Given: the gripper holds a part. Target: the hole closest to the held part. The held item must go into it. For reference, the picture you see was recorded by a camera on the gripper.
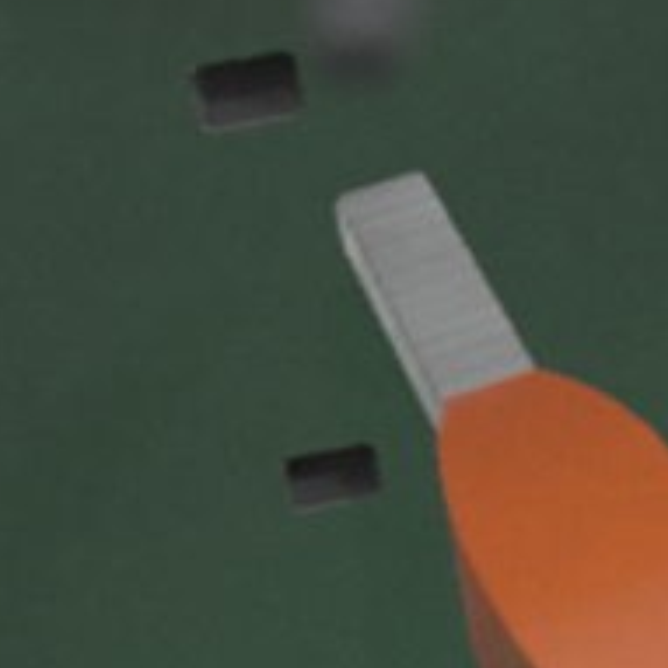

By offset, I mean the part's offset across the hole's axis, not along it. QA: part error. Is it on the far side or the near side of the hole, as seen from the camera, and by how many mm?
Far side, 3.2 mm
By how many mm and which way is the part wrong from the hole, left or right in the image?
5.2 mm right
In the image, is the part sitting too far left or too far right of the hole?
Right
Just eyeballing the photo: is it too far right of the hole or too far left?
It's too far right.
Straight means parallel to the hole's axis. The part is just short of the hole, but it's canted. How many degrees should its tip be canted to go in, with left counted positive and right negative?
-11°
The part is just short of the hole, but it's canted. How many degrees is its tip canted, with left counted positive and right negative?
+11°
